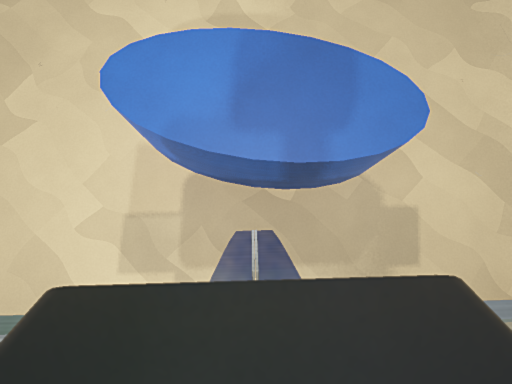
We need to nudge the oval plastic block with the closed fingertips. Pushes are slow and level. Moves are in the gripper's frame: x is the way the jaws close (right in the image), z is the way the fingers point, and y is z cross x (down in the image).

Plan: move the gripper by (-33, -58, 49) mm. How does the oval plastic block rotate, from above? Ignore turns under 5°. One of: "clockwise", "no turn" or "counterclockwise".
clockwise
